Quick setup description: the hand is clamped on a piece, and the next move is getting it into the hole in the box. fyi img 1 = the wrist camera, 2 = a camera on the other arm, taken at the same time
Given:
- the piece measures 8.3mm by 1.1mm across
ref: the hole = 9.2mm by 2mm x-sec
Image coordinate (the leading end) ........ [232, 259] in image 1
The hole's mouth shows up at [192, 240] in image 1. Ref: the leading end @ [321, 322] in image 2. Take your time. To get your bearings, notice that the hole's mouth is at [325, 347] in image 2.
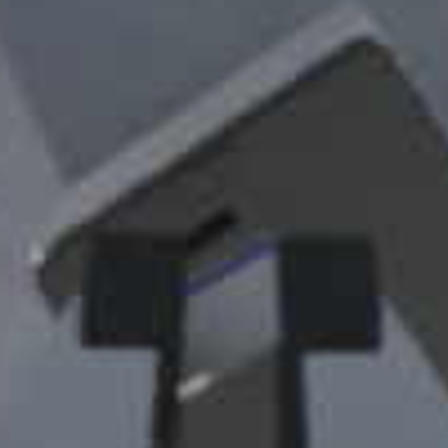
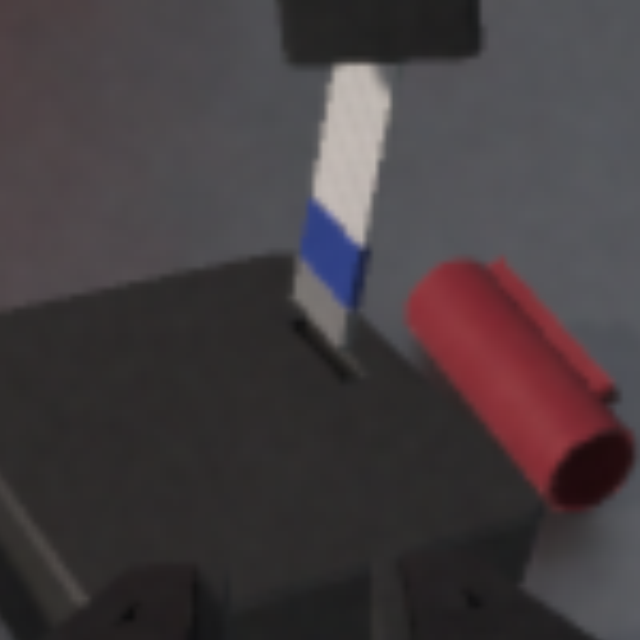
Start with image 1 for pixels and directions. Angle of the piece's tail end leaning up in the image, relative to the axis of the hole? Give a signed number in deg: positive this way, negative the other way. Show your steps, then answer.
Leading end at [232, 259]
30 mm back along its center line: [231, 321]
If it were straight, that would be at [231, 321]
The difference has a component of 0.0 px up in the image
At about 12.62 px/mm, that's 0.0 / 12.62 = 0.0 mm
Its tail end leans asin(0.0 / 30) = 0° that way
Answer: 0

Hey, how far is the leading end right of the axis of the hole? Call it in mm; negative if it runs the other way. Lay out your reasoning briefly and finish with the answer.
Leading end at [232, 259], hole at [192, 240]
Gap along the axis ≈ 5.0 mm
Pushed straight in, it lands at [232, 251]
Its miss has a component of 39.7 px right
Scale that way ≈ 10.61 px/mm
Offset = 39.7 / 10.61 = 3.7 mm
Answer: 3.7

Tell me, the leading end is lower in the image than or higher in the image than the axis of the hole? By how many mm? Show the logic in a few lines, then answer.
Leading end at [232, 259], hole at [192, 240]
Gap along the axis ≈ 5.0 mm
Pushed straight in, it lands at [232, 251]
Its miss has a component of 10.9 px down in the image
Scale that way ≈ 10.49 px/mm
Offset = 10.9 / 10.49 = 1.0 mm
Answer: lower, 1.0 mm

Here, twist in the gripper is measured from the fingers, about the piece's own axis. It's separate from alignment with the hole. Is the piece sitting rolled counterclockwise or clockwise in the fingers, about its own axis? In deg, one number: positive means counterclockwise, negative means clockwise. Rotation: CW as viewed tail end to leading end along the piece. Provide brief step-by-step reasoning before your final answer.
Across its leading end, its midline runs from [193, 282] to [271, 237]
Square in the fingers, that would run from [187, 259] to [277, 260]
So it's rolled about 31° counterclockwise
Answer: 31

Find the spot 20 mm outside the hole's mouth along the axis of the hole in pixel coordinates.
[187, 275]

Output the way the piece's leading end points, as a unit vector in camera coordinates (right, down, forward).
[0.01, -0.14, 0.99]

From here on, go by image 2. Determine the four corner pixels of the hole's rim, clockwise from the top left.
[288, 320], [307, 315], [364, 375], [344, 379]

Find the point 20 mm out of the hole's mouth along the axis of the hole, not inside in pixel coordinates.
[363, 146]

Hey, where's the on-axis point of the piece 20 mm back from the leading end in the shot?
[360, 111]

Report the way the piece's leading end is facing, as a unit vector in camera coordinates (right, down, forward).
[-0.07, 0.73, 0.68]

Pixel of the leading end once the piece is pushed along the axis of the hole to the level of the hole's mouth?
[312, 370]
